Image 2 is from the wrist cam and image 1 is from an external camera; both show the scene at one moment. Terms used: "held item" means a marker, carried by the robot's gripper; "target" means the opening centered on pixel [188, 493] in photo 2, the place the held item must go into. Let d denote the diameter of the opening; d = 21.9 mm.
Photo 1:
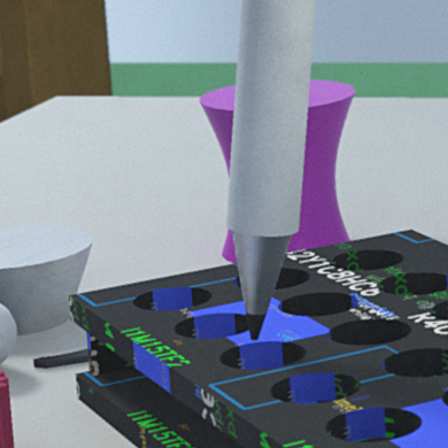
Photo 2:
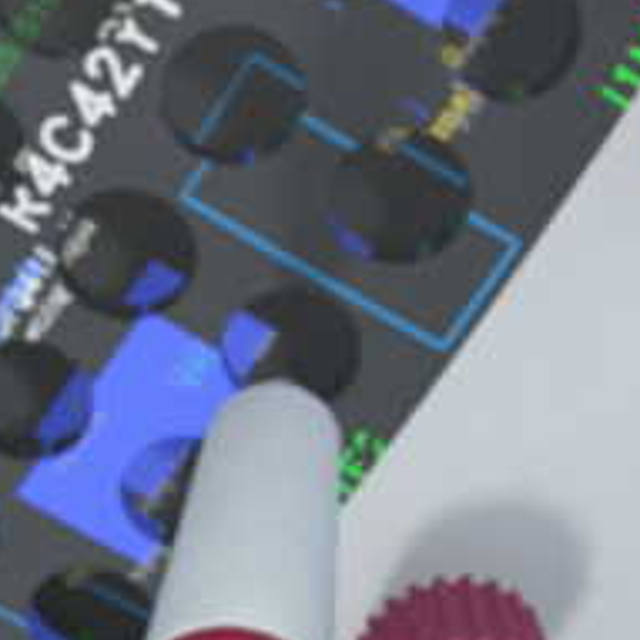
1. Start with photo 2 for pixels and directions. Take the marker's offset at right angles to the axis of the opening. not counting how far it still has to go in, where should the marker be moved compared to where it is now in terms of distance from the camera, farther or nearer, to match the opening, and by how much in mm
farther, 22.0 mm
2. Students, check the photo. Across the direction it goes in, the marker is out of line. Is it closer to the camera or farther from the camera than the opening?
Closer
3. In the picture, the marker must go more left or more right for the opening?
More left
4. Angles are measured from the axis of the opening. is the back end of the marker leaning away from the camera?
no
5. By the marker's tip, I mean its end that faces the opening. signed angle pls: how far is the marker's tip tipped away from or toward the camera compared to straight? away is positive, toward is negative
+6°
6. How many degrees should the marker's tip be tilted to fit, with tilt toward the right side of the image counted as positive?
-5°
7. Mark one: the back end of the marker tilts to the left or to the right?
left
